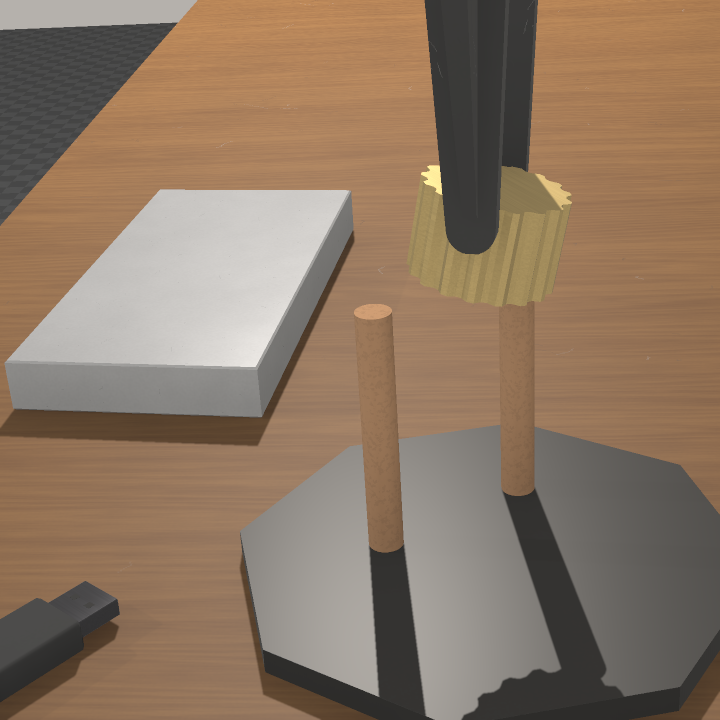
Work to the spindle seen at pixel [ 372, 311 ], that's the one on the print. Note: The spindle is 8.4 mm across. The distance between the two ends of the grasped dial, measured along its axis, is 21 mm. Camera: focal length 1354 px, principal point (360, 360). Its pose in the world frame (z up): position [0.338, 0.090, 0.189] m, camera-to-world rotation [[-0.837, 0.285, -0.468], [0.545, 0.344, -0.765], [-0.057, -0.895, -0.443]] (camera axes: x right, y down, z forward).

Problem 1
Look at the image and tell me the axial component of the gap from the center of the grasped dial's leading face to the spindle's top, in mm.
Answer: 3
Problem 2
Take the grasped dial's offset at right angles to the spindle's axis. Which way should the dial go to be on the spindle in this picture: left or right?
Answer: left
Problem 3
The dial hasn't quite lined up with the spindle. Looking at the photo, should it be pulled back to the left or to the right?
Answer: It should be pulled back to the left.
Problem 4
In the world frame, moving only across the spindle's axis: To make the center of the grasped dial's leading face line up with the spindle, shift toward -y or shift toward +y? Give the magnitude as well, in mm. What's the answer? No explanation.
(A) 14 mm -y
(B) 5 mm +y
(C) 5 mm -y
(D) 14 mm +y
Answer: C
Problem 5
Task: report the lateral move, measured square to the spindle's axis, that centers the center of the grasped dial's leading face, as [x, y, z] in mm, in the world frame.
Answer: [25.4, -5.4, 0.0]
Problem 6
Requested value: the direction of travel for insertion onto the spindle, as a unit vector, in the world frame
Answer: [0.00, 0.00, -1.00]
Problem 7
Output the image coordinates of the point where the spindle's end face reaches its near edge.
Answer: (372, 319)
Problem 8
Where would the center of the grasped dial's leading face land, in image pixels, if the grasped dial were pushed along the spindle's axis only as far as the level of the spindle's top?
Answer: (480, 288)
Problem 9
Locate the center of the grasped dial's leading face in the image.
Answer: (479, 275)
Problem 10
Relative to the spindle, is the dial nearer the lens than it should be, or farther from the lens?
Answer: Farther
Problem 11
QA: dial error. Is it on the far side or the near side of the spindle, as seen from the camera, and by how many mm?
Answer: Far side, 10 mm
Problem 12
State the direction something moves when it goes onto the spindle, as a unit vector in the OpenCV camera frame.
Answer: [0.06, 0.89, 0.44]
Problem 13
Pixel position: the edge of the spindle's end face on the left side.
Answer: (353, 312)
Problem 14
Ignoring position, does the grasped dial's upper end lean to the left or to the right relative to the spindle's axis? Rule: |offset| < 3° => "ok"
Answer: Right
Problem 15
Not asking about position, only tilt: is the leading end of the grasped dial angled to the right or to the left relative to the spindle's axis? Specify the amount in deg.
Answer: 11° left
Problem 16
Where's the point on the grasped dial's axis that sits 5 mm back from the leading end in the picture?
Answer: (483, 254)
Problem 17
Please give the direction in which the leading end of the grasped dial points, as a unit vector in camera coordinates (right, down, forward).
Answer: [-0.14, 0.89, 0.44]
